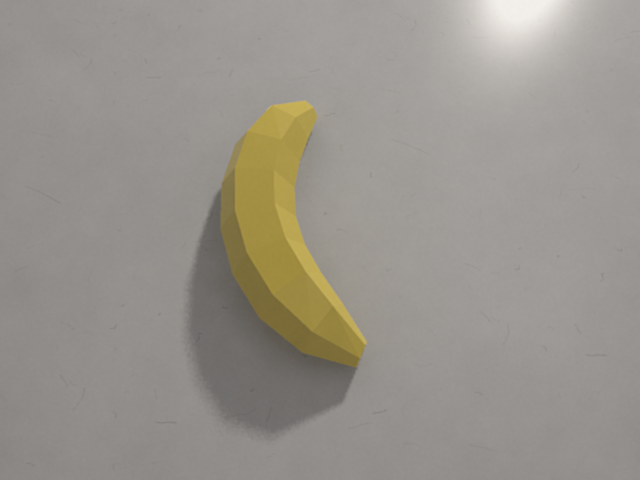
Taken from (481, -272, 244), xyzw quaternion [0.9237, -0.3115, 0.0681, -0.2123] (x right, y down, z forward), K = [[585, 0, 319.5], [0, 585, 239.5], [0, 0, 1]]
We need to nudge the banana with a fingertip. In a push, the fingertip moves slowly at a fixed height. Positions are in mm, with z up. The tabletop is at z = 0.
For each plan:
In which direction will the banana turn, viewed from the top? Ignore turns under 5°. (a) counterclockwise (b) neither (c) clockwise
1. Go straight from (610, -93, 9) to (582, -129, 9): b
